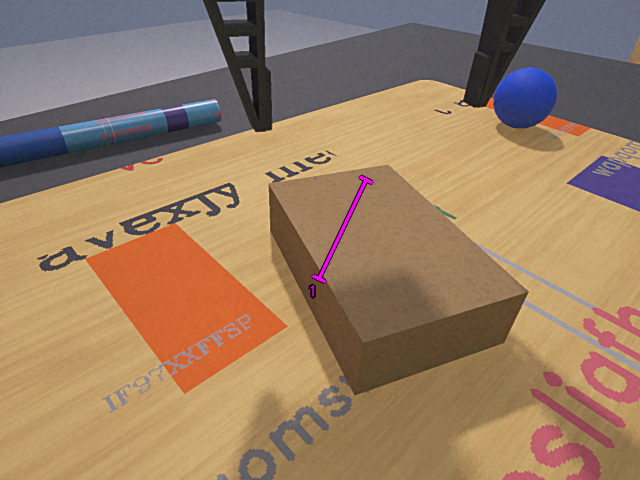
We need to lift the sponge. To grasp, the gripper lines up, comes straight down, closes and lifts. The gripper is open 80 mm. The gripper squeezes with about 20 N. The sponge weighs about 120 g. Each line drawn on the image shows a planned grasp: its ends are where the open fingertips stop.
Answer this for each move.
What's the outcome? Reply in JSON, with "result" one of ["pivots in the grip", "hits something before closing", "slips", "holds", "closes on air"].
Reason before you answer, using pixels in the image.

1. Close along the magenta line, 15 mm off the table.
Open fingertips: [318, 278] and [366, 179]
Way in: a finger hits the sponge at [327, 261].
Answer: {"result": "hits something before closing"}
